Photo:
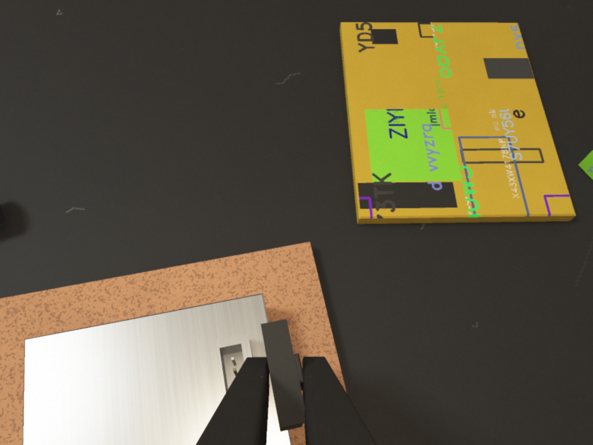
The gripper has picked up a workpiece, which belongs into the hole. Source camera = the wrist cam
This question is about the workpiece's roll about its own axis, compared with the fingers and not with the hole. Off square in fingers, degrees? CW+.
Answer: -11°
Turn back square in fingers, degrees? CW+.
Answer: +11°
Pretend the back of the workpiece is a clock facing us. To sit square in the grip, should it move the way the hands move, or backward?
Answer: It should move the way the hands move, 11°.
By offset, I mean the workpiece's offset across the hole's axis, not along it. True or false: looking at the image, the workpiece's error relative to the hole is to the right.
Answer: True
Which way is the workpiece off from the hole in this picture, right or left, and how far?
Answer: Right, 12 mm
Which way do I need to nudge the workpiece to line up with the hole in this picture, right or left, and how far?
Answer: Left, 12 mm
